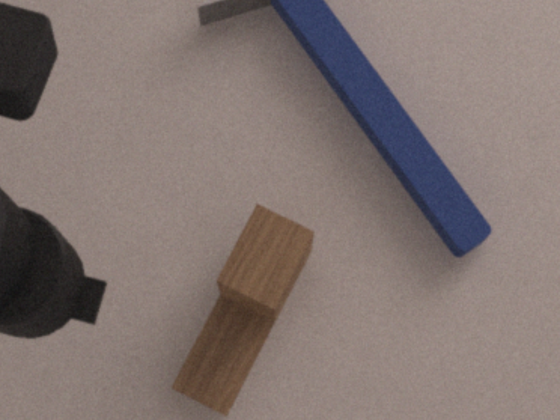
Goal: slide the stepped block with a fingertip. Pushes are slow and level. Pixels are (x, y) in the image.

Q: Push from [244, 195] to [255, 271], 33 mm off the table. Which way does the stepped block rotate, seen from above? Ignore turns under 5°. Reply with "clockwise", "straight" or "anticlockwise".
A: clockwise
